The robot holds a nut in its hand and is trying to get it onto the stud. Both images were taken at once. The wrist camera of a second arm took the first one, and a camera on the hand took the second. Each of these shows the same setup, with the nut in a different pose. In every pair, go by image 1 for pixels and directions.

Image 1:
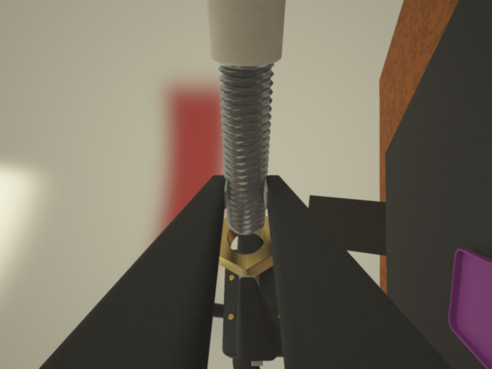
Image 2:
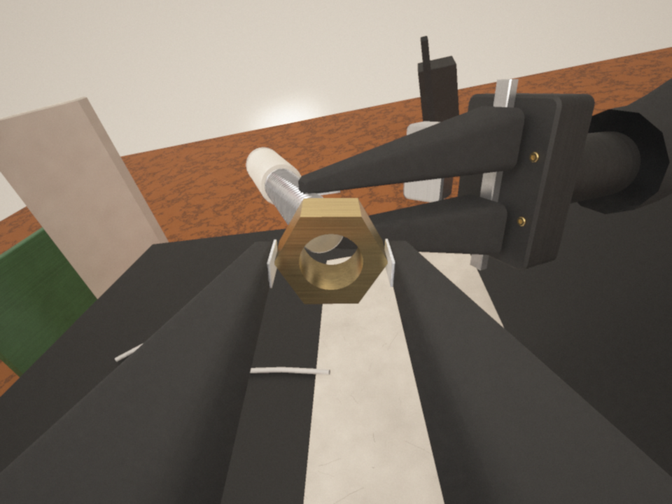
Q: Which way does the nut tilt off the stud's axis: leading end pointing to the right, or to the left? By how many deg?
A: Left, 4°
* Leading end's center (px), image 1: (246, 236)
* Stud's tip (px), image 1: (246, 221)
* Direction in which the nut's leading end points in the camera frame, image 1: [-0.07, -0.58, -0.81]

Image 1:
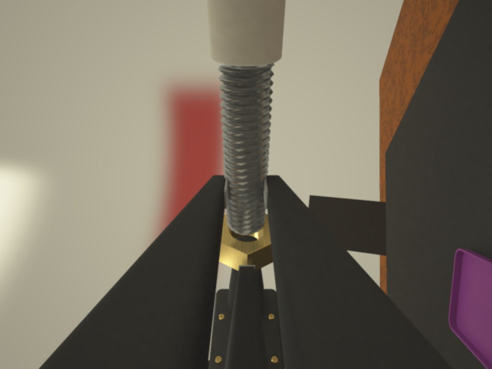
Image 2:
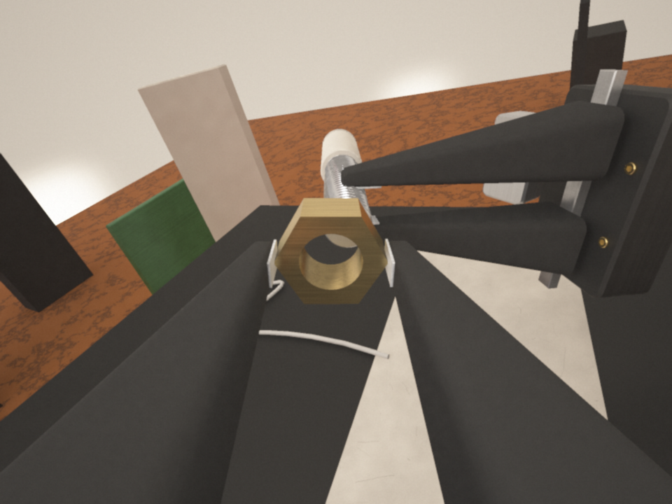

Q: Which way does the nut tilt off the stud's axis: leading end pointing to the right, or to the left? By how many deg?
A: 0°
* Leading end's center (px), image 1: (247, 227)
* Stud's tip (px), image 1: (246, 221)
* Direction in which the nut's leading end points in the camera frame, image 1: [0.00, -0.80, -0.59]
